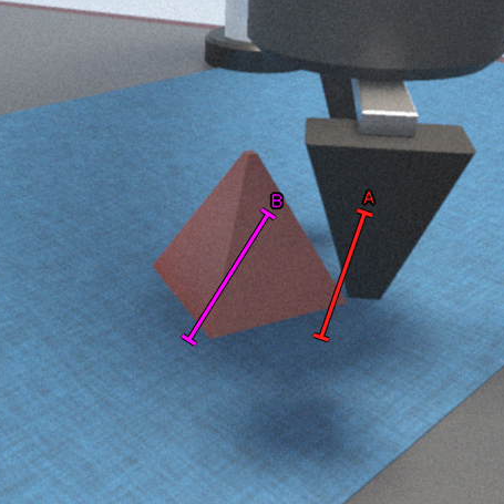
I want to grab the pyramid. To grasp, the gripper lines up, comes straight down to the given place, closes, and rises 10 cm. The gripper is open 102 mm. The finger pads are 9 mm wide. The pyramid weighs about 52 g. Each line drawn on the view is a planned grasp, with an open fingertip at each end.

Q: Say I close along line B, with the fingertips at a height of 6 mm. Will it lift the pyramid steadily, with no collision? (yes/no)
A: no
